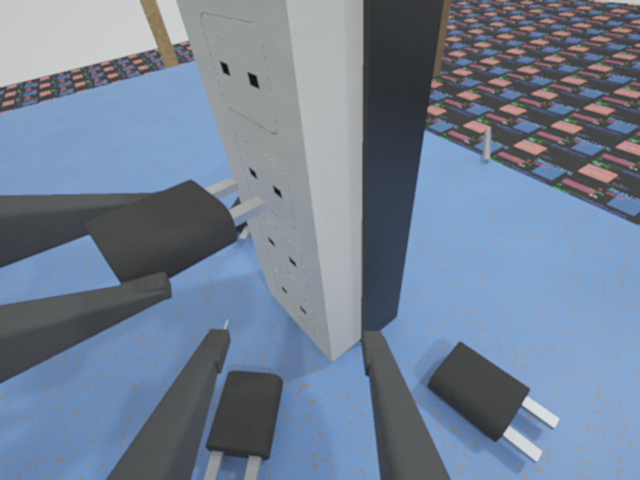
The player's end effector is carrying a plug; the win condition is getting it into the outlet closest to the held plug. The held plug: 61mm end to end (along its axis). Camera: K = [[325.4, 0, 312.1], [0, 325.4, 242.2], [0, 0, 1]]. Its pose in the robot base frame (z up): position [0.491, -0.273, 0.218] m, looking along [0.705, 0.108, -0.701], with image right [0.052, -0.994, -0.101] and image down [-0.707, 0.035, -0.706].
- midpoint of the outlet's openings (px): [264, 182]
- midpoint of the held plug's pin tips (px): [248, 192]
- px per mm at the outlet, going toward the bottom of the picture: 2.2
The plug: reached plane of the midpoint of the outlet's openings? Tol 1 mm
no
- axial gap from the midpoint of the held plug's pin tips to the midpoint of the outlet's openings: 11.0 mm
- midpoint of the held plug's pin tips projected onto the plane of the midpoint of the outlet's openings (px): [269, 182]
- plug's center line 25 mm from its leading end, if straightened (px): [197, 218]
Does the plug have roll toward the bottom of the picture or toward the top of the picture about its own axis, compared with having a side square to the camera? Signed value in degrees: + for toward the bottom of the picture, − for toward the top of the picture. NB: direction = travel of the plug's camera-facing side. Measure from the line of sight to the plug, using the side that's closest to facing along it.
35
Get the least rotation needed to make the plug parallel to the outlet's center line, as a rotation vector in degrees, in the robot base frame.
[-3, -3, -5]
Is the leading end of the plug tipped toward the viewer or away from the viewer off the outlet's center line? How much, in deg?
7 degrees away
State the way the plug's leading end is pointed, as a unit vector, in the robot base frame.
[0.71, -0.70, -0.08]
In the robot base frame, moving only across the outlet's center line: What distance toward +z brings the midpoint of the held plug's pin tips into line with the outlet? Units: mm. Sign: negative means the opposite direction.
-2.3
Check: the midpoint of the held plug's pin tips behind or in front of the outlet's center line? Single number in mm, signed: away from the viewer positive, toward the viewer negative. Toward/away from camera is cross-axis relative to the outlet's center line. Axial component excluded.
-5.3
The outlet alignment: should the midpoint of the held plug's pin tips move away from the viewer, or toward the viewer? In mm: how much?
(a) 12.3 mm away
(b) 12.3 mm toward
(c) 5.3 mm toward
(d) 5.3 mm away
d
